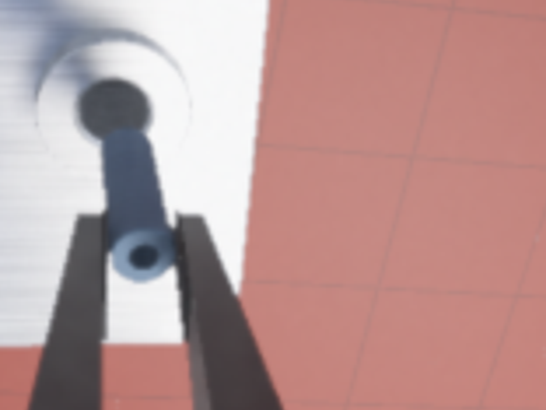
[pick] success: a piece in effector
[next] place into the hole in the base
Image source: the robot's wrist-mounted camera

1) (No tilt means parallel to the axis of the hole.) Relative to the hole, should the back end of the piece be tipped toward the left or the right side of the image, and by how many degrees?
Toward the left side, 2 degrees
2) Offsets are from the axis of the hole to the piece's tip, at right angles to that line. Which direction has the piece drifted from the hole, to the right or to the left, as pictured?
It has drifted to the right.
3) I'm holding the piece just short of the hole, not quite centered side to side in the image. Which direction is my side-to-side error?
Rightward.
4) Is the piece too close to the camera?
No.
